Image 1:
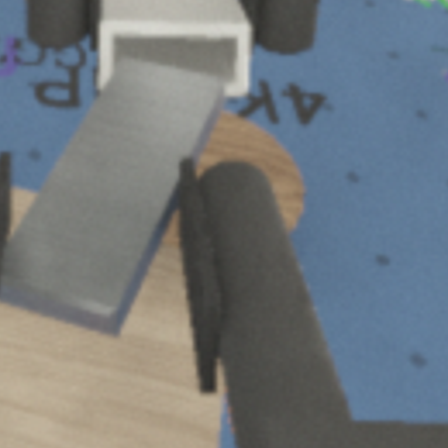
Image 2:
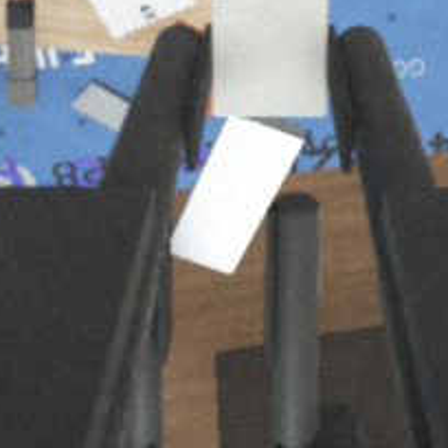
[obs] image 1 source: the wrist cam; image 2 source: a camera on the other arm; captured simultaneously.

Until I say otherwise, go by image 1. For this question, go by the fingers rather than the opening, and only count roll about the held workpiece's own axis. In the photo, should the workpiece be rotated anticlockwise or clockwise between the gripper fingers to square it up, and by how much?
It should be rotated 3.9° clockwise between the fingers.
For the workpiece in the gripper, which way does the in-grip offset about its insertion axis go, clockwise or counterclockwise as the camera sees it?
counterclockwise
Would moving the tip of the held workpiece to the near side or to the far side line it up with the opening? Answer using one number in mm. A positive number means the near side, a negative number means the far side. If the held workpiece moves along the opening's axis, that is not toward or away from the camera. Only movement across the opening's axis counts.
+2
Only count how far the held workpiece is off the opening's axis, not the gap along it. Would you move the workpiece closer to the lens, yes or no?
Yes
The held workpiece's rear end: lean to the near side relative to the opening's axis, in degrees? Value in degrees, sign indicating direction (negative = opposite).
-15.6
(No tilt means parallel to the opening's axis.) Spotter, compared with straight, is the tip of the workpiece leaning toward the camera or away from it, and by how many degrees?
Toward the camera, 15.6°
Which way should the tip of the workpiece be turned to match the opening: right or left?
Left
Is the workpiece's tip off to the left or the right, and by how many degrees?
The right, 25.1°
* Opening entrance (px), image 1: [174, 59]
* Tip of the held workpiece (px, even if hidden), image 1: [174, 77]
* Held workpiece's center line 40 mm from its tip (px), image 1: [77, 257]
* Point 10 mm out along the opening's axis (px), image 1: [178, 79]
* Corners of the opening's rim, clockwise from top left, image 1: [112, 32], [238, 36], [235, 85], [111, 81]
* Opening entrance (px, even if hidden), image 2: [269, 105]
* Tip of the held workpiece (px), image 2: [268, 117]
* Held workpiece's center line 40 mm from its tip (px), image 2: [210, 232]
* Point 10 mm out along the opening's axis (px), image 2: [269, 148]
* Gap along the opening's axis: 4 mm
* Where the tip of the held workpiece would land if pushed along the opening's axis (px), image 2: [269, 102]
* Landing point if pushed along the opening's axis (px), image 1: [173, 70]
